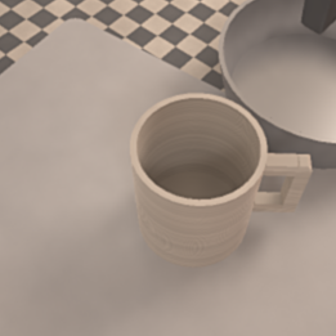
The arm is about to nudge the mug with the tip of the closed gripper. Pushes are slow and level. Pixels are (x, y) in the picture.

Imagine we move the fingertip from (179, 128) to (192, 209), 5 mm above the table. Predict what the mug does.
It slides, and turns counterclockwise by about 35° (seen from above).
